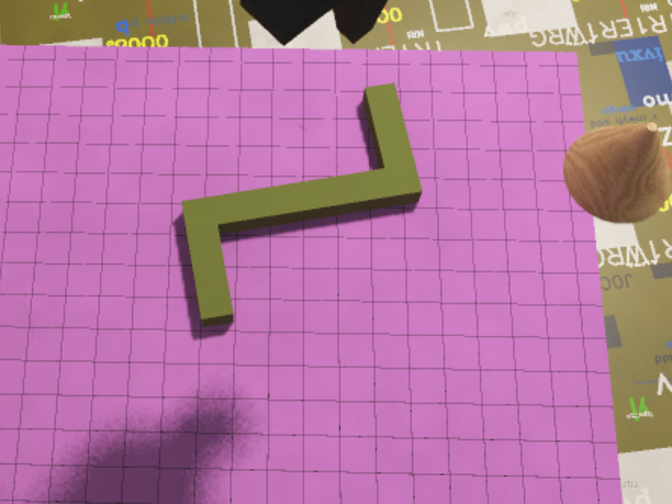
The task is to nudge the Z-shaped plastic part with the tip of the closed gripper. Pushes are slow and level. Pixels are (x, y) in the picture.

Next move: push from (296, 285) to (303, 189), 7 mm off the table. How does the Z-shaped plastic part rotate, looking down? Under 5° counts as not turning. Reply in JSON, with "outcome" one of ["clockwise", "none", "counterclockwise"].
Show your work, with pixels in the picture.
In the picture, it goes mostly up.
The center of mass is at (301, 201).
The push's line passes through the center of mass.
Pushing up, through the center of mass, slides it with almost no turn.
Answer: {"outcome": "none"}
